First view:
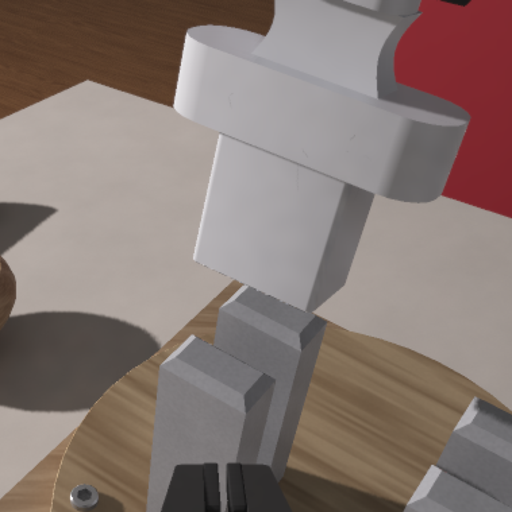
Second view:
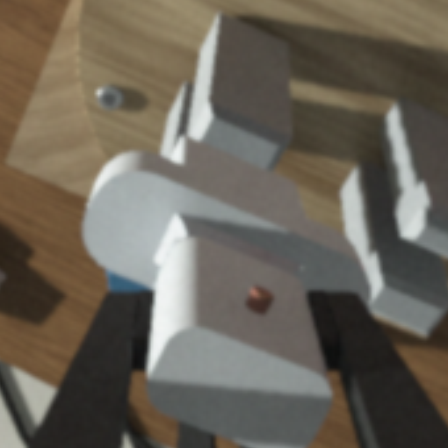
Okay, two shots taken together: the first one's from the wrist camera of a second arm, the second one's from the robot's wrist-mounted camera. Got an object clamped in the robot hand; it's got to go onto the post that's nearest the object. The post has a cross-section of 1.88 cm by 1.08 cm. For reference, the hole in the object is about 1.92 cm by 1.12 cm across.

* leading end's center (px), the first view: [269, 272]
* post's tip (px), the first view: [275, 307]
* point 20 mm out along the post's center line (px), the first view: [293, 225]
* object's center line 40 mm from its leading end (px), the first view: [331, 47]
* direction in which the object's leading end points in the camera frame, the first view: [-0.19, 0.79, 0.58]
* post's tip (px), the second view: [238, 145]
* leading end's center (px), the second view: [223, 195]
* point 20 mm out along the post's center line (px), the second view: [235, 194]
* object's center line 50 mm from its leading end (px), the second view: [231, 297]
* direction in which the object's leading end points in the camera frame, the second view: [-0.01, -0.31, 0.95]
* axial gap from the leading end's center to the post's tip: 0.012 m
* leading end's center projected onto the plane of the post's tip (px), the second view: [225, 165]
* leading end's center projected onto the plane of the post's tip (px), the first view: [259, 321]

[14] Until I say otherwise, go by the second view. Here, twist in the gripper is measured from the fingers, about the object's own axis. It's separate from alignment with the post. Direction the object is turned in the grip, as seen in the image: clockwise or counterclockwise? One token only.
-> clockwise

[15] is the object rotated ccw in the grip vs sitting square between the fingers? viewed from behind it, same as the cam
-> no

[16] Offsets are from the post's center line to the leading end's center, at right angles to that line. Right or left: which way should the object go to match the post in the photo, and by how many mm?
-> Right, 2 mm

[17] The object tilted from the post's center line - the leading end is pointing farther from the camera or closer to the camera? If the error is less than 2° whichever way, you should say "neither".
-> farther

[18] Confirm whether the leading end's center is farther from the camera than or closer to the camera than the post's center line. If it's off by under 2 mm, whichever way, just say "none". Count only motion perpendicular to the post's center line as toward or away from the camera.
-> farther

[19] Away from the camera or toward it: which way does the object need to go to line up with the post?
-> toward
